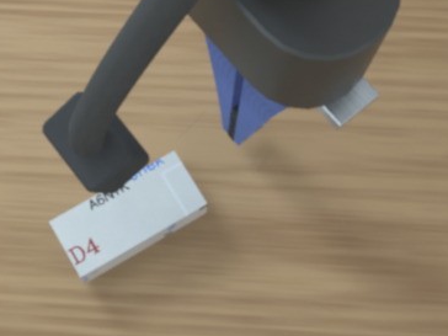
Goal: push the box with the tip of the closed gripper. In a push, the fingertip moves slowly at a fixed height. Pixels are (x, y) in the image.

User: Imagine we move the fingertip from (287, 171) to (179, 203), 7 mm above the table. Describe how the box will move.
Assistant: It slides along with almost no turn.
